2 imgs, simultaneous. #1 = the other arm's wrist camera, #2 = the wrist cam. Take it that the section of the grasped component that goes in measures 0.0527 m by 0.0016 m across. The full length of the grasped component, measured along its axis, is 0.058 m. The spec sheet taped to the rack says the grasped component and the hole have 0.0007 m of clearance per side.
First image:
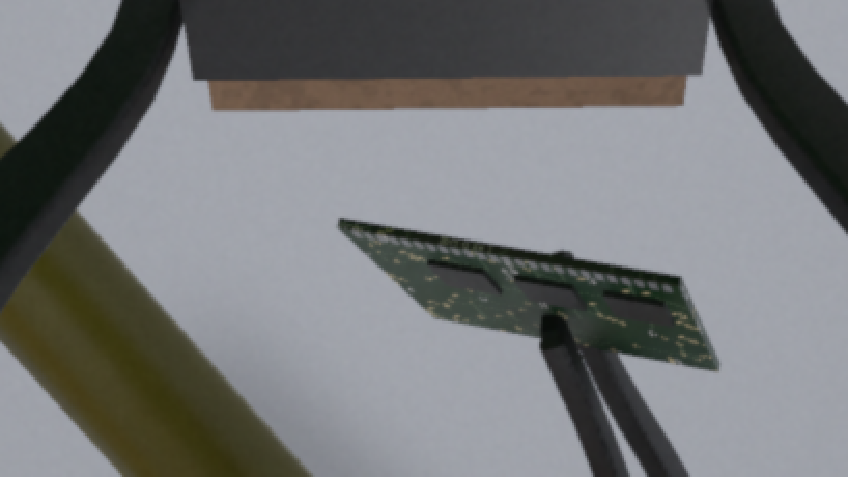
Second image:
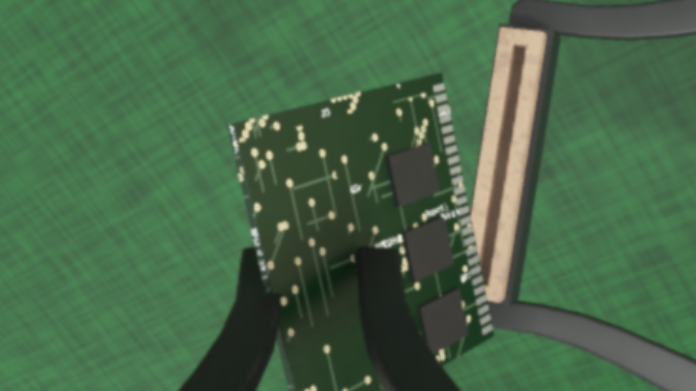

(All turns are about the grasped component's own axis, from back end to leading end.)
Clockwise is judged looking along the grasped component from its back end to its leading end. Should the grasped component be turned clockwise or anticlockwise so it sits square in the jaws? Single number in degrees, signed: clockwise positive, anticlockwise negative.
17
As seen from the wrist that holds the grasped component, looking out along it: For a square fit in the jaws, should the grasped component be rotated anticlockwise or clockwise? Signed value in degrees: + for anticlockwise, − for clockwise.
-17
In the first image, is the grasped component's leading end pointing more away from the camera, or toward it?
Toward
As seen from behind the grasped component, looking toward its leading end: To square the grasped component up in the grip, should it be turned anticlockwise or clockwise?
Clockwise
